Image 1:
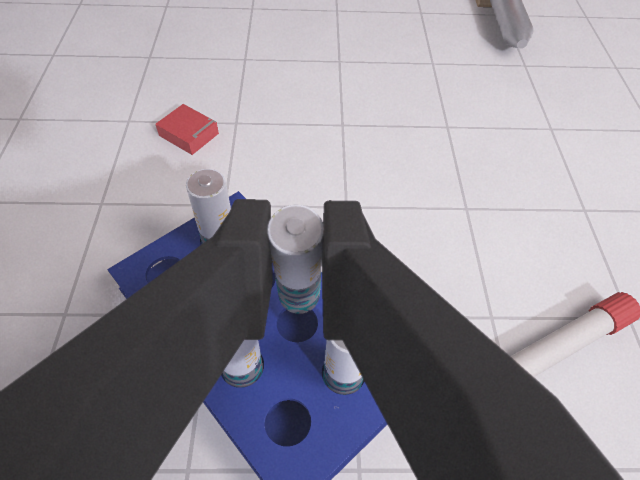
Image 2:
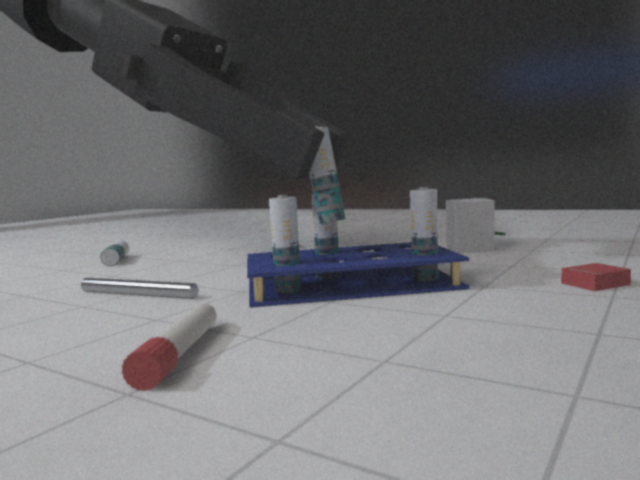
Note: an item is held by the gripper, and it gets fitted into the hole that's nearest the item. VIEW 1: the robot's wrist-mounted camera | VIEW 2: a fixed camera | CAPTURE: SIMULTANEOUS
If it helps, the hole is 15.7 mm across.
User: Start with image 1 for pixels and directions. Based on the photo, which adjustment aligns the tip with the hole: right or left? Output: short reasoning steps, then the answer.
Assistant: Tip at (299, 293), hole at (297, 322)
Gap along the axis ≈ 20.7 mm
Pushed straight in, it lands at (299, 320)
Its miss has a component of 2.3 px right
Scale that way ≈ 2.65 px/mm
Offset = 2.3 / 2.65 = 0.9 mm
Answer: Left
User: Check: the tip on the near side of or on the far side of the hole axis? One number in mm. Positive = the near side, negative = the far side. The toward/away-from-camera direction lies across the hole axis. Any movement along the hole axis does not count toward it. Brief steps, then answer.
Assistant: Image 1: tip at (299, 293), hole at (297, 322)
Image 2: tip at (332, 222), hole at (333, 259)
Let g be the gap along the axis, d the offset away from image 1's camera, and s the offset to the right in image 1
s ≈ 0.9 mm
In image 1 it looks 9.8 mm out along the axis: 0.44 g + 0.9 d = 9.8
In image 2 it looks 20.1 mm out along the axis: 0.98 g - 0.09 d - 0.15 s = 20.1
Solving: g = 20.7 mm, d = 0.8 mm
Answer: -0.8
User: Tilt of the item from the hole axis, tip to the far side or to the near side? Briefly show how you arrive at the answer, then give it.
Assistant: Tip at (299, 293)
50 mm back along its center line: (295, 228)
If it were straight, that would be at (298, 199)
The difference has a component of 27.0 px to the near side
At about 3.05 px/mm, that's 27.0 / 3.05 = 8.9 mm
Its top leans asin(8.9 / 50) = 10° that way, so its tip points to the far side
Answer: Far side
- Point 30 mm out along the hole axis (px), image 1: (296, 282)
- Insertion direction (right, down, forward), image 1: [-0.03, 0.58, 0.81]
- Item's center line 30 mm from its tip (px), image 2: (321, 167)
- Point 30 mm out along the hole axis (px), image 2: (331, 204)
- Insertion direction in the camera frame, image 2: [0.05, 0.99, 0.14]
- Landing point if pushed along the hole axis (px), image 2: (334, 260)
